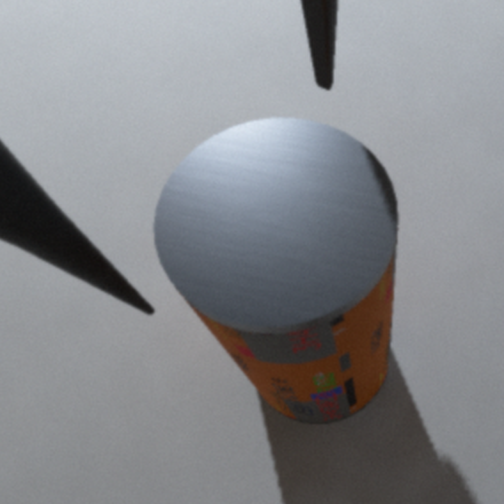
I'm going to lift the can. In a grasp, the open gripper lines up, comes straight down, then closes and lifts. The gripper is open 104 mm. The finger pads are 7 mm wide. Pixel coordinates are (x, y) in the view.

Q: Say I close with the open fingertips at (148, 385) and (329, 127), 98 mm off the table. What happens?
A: It's held firmly, and lifts cleanly.
